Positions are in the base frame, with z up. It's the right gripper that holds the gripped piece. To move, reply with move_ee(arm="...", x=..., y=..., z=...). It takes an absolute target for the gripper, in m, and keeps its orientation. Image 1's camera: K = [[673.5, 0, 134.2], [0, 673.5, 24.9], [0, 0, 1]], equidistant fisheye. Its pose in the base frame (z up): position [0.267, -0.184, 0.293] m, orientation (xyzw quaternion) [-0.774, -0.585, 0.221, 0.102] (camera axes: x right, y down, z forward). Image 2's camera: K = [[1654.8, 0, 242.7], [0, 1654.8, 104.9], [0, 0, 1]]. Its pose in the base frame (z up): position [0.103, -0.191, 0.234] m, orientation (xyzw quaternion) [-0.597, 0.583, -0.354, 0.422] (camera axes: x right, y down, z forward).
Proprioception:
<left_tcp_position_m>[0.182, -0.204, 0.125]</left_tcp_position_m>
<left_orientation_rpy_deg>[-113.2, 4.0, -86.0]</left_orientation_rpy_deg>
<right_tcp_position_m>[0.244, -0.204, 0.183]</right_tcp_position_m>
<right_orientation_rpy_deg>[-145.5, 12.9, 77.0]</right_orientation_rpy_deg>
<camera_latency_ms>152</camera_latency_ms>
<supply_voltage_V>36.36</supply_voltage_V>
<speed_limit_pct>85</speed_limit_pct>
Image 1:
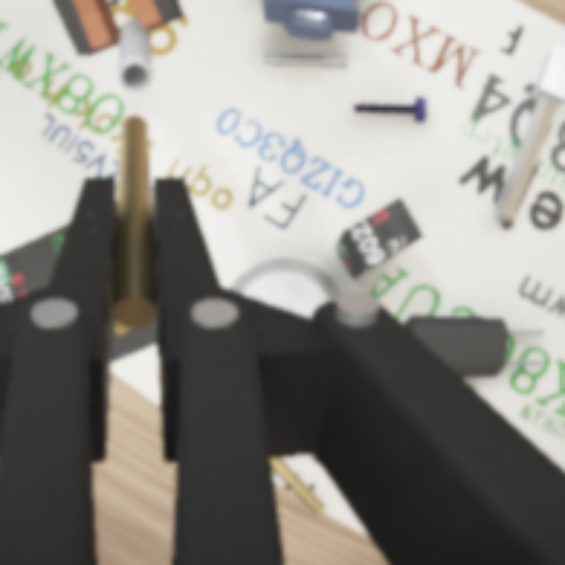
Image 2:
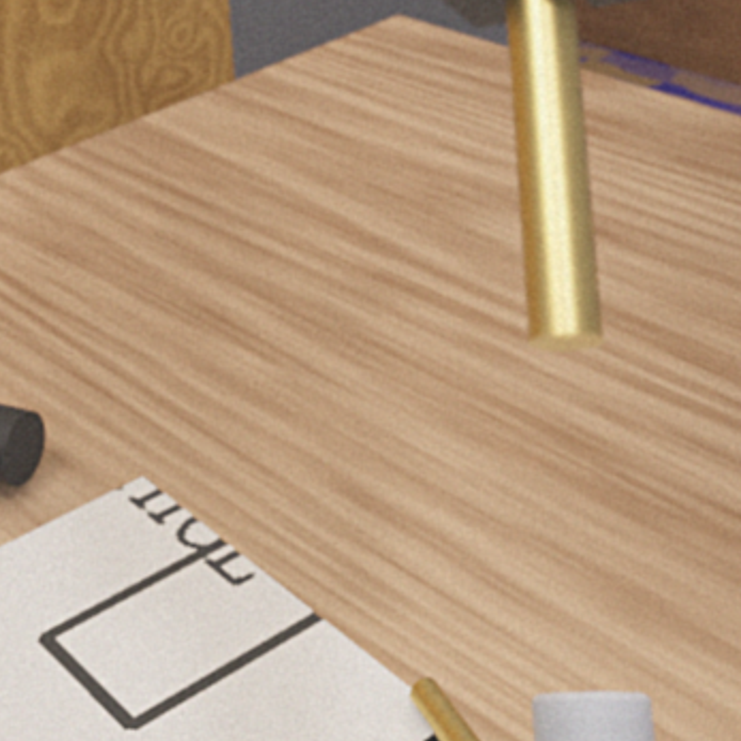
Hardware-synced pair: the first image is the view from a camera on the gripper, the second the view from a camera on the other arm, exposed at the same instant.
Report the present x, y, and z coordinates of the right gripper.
[0.244, -0.204, 0.183]

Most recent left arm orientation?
[-113.2, 4.0, -86.0]
